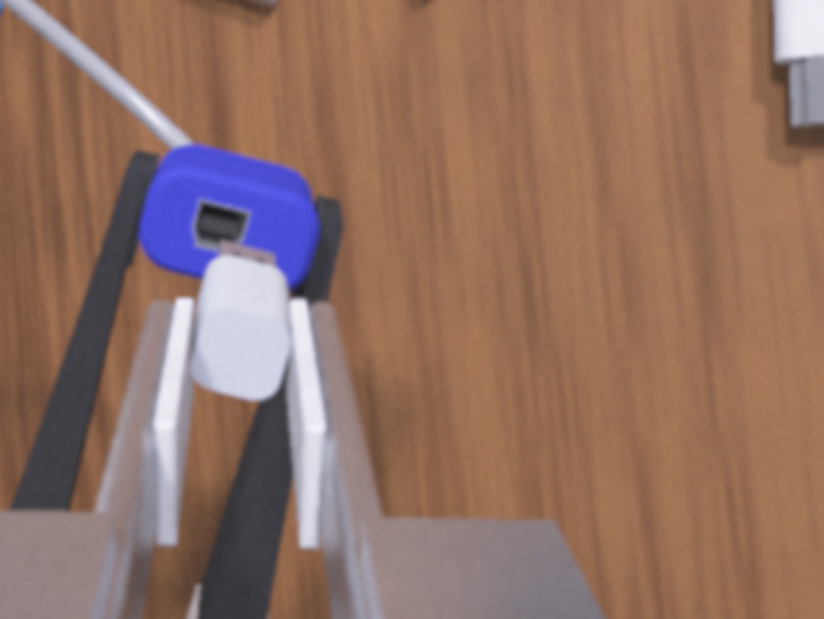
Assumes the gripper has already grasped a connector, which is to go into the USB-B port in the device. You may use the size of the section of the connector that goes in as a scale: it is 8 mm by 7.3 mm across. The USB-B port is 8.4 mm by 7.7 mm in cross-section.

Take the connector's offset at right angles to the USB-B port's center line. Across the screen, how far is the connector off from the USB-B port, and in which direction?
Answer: 4 mm to the right

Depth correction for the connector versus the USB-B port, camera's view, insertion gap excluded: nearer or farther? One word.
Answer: farther
